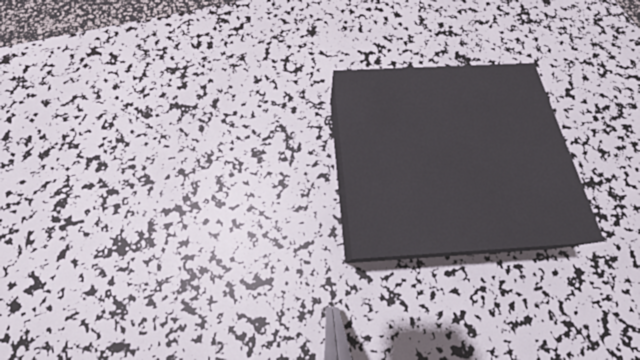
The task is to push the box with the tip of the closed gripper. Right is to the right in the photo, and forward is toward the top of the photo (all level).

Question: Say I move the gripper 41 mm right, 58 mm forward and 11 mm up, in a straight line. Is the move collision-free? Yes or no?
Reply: No
